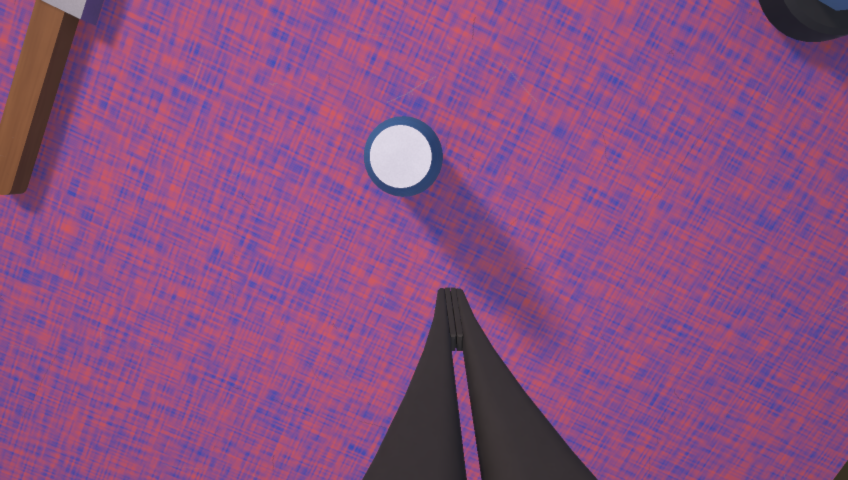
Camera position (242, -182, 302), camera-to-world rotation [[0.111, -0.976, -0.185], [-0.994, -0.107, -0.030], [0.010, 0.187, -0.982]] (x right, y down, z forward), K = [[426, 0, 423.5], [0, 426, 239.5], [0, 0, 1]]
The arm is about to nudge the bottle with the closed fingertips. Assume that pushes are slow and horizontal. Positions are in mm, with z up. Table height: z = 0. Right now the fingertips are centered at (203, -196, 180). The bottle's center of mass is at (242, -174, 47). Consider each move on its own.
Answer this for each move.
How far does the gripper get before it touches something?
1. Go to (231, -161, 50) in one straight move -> About 103 mm
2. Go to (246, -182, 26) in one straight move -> About 100 mm
